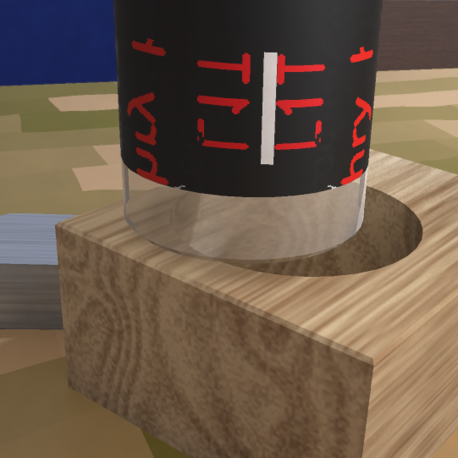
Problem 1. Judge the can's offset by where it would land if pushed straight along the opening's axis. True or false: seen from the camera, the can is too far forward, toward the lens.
True
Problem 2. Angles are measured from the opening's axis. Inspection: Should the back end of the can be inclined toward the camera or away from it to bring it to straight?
The back end should be inclined 2° toward the camera.
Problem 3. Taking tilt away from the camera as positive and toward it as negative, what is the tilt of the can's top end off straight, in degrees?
+2°
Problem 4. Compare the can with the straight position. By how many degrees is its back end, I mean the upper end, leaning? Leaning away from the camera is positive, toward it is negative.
+2°
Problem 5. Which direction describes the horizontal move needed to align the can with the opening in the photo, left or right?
Right
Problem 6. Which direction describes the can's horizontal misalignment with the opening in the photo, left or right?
Left
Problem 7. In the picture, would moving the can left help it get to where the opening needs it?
No
